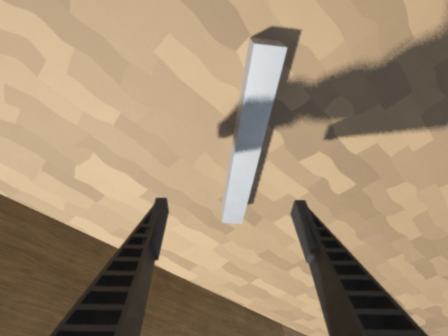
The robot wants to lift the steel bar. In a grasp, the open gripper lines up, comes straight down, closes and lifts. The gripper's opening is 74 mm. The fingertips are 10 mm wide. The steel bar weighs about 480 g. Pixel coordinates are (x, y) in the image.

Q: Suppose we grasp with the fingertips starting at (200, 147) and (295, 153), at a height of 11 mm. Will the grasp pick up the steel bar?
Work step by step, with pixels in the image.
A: Way in: clear.
The fingers overlap it by 12 mm from their tips.
Width at the pads: 18 mm
Once gripped, the pads press on it head-on.
Weight: about 480 g
Center of mass: (245, 149), 1 mm horizontally from the middle of where it's gripped
The pads can hold that.
Answer: Yes.
